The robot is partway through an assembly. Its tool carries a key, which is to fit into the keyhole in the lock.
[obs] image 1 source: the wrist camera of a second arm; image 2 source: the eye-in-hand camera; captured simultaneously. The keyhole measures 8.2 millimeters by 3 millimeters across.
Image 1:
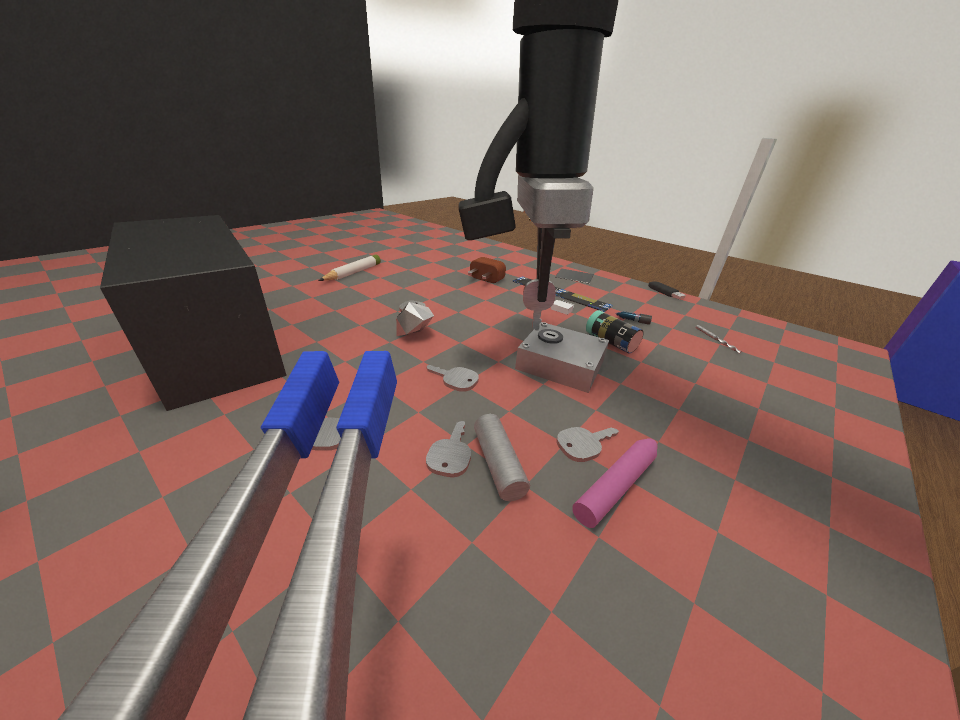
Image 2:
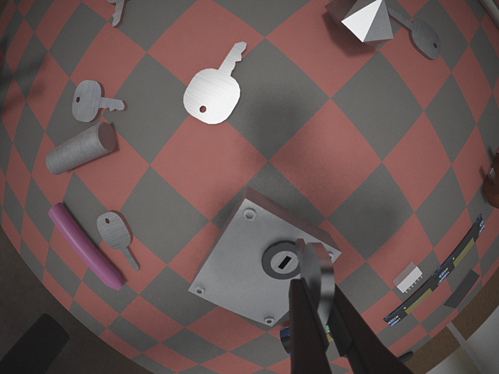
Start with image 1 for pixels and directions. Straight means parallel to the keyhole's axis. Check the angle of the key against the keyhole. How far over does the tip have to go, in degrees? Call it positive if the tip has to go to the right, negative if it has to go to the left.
-4°
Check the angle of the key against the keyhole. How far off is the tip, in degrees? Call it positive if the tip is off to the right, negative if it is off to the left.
+4°
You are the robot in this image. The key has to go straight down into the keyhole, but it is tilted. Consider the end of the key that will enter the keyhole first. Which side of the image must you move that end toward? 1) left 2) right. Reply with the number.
1
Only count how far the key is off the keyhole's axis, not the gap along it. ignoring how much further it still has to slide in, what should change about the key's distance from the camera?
make it closer
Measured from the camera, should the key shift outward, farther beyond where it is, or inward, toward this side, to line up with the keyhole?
Inward
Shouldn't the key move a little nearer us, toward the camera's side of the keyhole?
Yes
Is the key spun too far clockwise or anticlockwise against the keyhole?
anticlockwise
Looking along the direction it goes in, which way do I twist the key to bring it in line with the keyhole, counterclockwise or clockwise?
Twist it 29° clockwise.
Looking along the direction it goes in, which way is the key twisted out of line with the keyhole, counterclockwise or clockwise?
It's twisted 29° counterclockwise out of line.
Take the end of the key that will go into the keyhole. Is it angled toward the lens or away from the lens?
Away from the lens
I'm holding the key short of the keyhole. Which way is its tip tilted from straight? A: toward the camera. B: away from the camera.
B
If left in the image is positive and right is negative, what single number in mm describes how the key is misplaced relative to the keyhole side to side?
+13.2 mm
